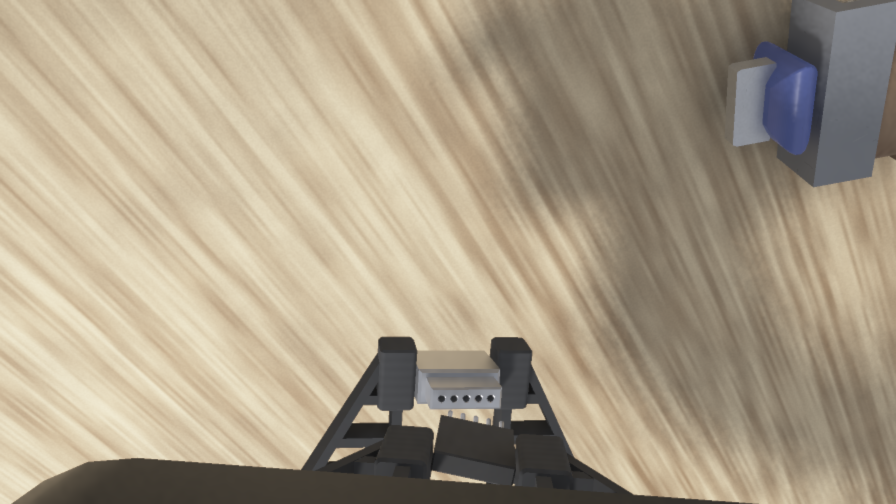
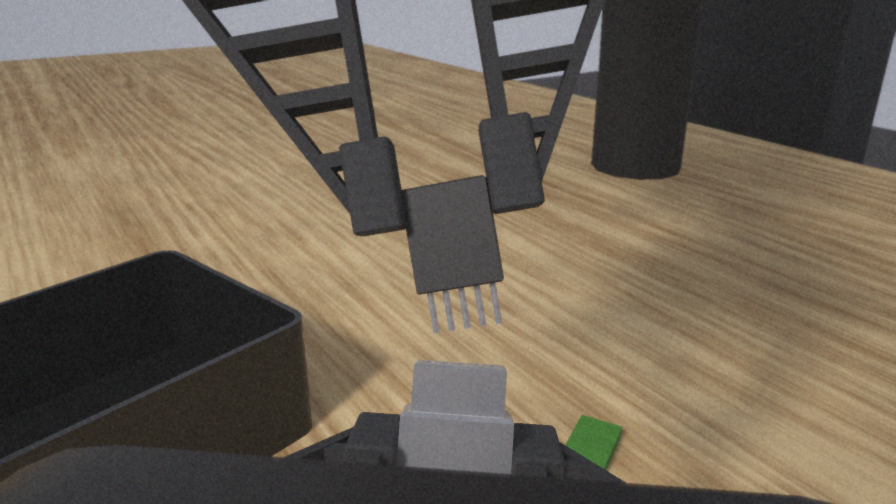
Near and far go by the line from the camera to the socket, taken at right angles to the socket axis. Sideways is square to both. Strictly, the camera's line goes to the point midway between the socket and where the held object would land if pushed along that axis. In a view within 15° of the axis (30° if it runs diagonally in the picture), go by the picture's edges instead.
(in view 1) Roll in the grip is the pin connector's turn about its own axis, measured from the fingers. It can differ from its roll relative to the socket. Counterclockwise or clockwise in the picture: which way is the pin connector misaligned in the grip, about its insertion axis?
clockwise
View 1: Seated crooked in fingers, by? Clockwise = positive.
+8.3°
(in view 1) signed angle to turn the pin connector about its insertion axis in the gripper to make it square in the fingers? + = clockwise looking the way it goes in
-8.3°
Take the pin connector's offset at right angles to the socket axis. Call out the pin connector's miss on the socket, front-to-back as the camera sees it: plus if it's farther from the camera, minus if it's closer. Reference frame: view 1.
+2 mm
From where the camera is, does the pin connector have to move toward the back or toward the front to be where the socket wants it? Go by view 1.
front
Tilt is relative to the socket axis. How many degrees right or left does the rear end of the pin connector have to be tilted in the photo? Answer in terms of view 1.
11.5° right.
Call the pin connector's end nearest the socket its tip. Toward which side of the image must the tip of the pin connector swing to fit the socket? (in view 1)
Left
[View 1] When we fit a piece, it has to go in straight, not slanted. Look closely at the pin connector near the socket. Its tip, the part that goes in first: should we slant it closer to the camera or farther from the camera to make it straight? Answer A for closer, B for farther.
A
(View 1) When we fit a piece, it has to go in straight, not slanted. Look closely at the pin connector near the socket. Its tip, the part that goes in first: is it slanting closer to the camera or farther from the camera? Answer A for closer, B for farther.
B
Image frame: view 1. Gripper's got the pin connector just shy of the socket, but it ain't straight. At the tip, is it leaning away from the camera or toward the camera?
Away
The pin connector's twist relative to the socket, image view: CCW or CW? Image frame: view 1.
CW
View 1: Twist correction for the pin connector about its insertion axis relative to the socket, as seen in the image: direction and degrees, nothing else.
counterclockwise 8.3°
